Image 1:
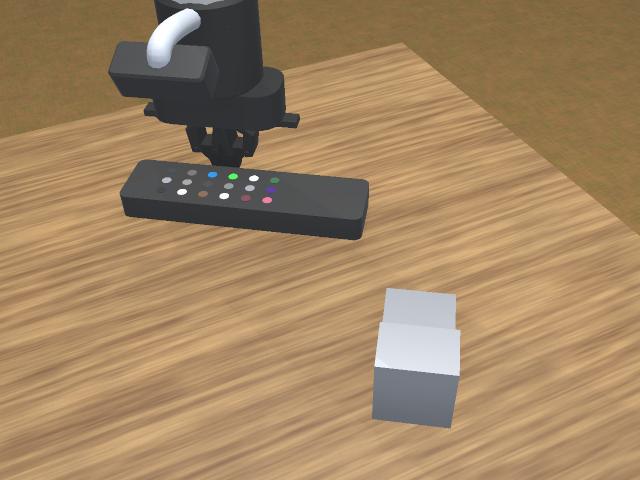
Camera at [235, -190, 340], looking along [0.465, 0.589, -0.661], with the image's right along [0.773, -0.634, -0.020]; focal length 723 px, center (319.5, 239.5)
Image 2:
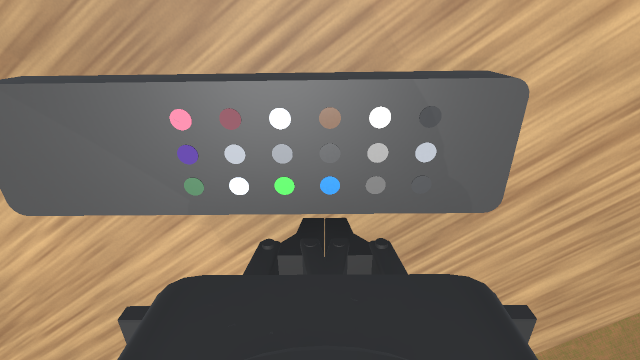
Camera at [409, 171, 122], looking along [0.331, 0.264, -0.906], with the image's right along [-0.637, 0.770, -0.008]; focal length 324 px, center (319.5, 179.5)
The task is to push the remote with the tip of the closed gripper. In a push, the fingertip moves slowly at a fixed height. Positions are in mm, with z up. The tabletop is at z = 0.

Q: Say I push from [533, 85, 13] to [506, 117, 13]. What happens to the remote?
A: It slides along with almost no turn.
